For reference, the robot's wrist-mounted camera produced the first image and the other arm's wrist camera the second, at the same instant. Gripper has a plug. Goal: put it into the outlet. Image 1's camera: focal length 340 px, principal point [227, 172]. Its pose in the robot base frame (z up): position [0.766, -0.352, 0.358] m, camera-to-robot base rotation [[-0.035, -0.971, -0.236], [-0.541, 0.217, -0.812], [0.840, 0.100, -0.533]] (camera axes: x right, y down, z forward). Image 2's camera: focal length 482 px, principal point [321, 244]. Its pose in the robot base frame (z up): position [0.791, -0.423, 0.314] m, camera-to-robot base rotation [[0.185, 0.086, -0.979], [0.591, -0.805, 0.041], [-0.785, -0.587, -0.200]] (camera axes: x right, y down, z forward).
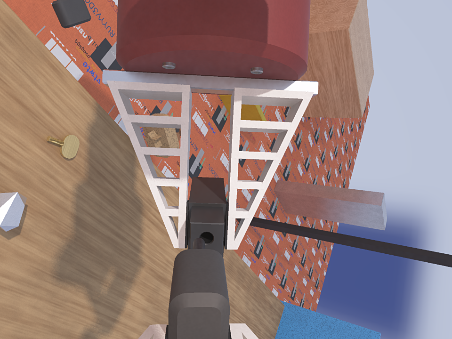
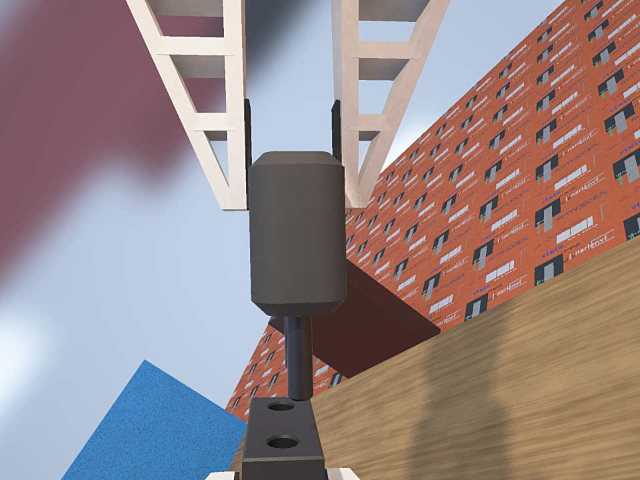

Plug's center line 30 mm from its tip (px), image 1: [198, 321]
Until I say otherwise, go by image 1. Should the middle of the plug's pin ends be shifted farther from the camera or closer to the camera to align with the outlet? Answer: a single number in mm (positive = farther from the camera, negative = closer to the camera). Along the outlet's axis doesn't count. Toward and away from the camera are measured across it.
3
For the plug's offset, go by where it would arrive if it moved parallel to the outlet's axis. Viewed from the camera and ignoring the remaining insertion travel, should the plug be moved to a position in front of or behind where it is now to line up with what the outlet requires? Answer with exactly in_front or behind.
behind
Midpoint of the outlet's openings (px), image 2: [281, 422]
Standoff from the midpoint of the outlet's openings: 9 mm
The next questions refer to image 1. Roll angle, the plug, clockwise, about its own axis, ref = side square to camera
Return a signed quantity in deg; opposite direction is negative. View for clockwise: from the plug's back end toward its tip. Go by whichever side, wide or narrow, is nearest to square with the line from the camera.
2
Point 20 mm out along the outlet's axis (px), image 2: [283, 320]
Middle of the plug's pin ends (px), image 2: [297, 381]
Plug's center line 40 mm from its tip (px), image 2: [293, 172]
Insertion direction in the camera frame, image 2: [-0.01, 1.00, 0.00]
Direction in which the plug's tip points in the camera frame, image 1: [-0.08, -0.30, 0.95]
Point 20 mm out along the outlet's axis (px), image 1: [205, 290]
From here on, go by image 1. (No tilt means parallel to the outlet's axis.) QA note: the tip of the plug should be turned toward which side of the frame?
Right
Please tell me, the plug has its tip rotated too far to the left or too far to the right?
Too far to the left.
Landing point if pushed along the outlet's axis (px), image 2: [297, 427]
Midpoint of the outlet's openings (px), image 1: [205, 259]
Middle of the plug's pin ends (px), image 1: [198, 264]
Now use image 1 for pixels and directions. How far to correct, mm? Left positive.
-3 mm
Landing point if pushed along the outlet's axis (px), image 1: [198, 252]
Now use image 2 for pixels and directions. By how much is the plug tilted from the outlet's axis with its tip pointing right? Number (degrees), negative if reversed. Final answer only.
2
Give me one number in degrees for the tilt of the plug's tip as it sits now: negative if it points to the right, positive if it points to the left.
-2°
